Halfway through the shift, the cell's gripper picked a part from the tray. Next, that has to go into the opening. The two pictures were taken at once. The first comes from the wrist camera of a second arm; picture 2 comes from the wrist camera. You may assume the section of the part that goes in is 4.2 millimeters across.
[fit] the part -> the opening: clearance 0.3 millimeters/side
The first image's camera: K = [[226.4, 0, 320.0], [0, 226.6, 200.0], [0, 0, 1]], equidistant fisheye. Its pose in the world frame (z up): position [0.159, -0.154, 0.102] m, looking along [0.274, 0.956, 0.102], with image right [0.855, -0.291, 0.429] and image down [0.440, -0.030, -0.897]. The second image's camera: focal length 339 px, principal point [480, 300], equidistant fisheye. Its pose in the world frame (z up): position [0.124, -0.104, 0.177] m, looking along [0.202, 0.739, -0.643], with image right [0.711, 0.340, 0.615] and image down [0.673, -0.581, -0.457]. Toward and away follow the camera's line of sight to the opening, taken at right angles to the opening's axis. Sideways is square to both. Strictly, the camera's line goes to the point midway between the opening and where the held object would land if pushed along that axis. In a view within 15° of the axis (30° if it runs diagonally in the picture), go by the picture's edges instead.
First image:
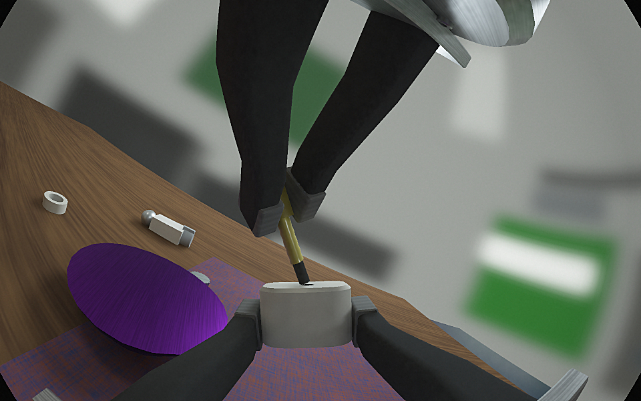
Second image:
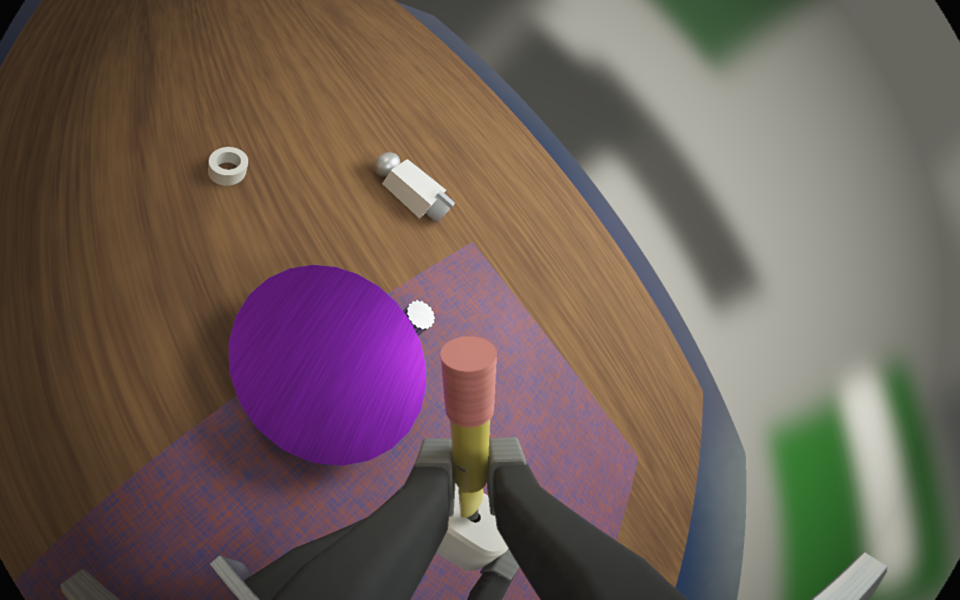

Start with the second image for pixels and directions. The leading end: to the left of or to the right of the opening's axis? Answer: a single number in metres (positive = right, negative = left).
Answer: -0.001

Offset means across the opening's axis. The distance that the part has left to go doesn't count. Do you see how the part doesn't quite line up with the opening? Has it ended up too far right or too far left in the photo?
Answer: It's ended up too far left.

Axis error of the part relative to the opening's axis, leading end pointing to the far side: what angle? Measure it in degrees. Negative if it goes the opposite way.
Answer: +13.4

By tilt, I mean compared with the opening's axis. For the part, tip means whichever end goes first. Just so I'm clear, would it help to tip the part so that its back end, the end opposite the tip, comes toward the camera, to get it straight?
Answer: No

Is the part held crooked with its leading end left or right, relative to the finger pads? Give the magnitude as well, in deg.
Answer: 0.0 degrees

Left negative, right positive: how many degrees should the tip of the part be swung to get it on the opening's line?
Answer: -15.6°

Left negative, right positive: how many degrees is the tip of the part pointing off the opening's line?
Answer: 15.6°
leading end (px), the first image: [304, 282]
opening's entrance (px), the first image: [307, 284]
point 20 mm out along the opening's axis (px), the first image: [306, 233]
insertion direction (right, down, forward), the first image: [0.03, 0.97, -0.24]
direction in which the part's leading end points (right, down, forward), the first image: [0.31, 0.95, -0.02]
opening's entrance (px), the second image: [474, 516]
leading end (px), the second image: [471, 515]
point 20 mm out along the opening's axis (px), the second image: [497, 491]
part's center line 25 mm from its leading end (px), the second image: [471, 480]
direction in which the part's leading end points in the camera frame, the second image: [-0.01, 0.87, 0.50]
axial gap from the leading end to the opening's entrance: 0.001 m
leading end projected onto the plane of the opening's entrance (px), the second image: [470, 516]
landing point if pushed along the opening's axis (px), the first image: [304, 285]

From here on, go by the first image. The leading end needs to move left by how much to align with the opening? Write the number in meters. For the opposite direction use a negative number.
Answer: -0.001

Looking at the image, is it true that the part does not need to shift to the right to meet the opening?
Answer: No

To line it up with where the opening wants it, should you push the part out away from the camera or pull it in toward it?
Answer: Push out

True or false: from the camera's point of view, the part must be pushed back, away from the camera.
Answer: True
